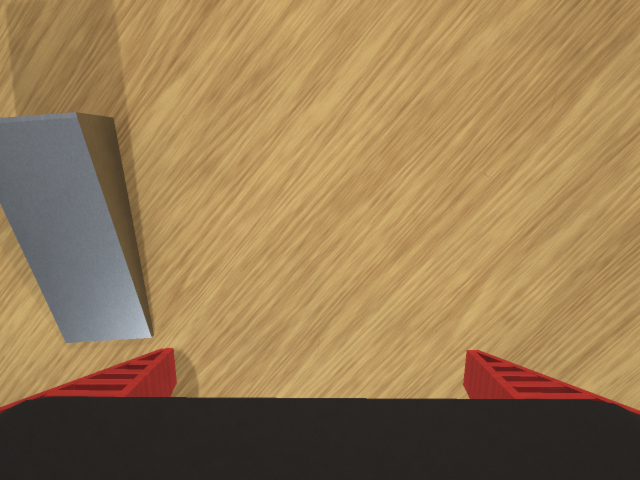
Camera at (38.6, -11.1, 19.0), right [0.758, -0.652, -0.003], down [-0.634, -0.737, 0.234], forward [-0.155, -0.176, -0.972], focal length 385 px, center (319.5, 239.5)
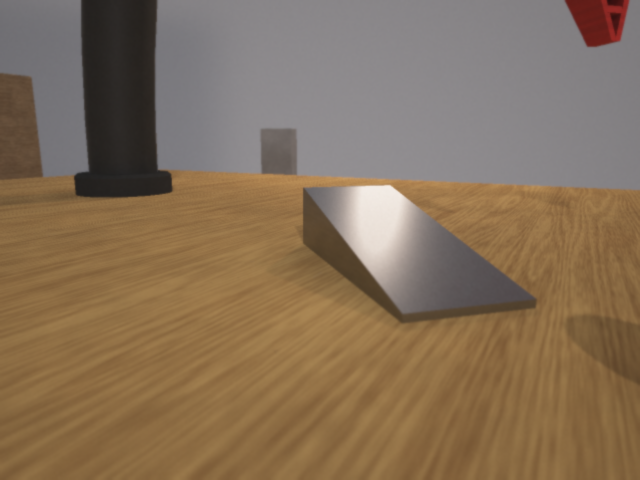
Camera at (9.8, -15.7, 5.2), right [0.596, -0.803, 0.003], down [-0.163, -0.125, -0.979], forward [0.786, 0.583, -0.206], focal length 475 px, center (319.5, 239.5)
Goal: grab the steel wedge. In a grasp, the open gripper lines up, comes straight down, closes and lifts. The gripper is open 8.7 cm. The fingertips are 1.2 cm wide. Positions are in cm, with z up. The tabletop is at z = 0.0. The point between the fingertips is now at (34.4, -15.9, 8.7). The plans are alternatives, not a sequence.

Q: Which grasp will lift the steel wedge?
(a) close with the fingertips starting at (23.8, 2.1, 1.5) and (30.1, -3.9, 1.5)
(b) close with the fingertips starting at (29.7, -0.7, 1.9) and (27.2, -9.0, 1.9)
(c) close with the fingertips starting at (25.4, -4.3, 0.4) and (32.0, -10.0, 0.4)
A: (c)
